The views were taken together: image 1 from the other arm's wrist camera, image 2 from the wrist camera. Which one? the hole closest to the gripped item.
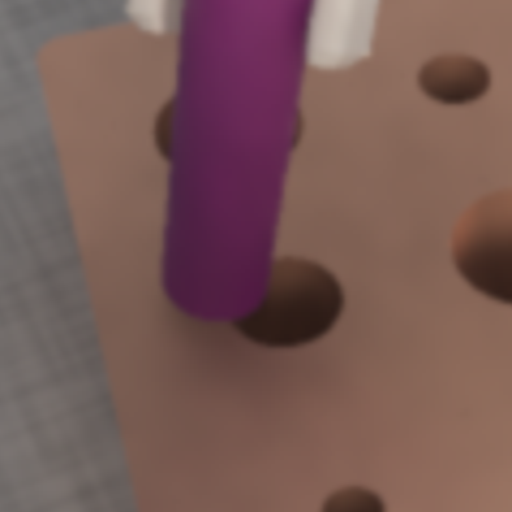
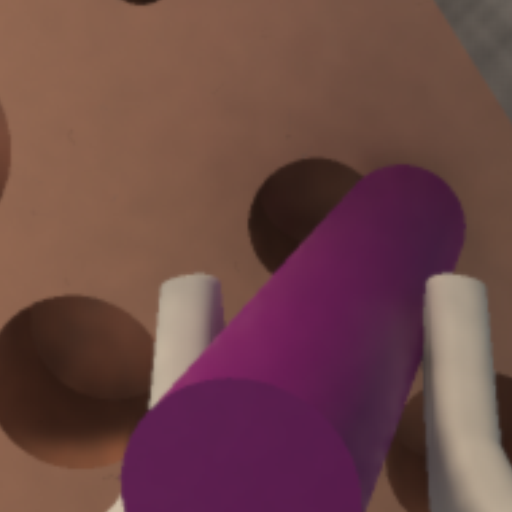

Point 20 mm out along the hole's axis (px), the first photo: (276,208)
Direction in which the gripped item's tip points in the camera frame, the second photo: [0.18, -0.27, 0.95]
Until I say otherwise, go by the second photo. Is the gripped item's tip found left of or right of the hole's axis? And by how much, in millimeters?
Right, 11.1 mm
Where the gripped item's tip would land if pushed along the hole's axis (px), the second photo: (401,225)
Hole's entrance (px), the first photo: (284,301)
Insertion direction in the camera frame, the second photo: [0.00, -0.27, 0.96]
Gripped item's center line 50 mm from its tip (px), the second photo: (337,334)
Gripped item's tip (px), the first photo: (214,277)
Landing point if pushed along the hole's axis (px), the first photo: (215,284)
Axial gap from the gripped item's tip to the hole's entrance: 1.6 mm
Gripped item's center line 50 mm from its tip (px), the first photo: (244,34)
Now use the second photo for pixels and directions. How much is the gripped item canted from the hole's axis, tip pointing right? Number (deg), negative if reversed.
+10
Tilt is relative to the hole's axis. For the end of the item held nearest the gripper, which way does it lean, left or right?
left
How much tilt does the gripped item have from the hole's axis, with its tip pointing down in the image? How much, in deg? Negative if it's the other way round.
0
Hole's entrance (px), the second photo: (316,225)
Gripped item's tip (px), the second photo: (402,227)
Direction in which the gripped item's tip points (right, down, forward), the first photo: [-0.13, 0.58, 0.81]
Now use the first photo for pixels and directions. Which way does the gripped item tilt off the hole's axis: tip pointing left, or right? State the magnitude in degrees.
Left, 9 deg
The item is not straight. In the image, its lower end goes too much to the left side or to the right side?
left
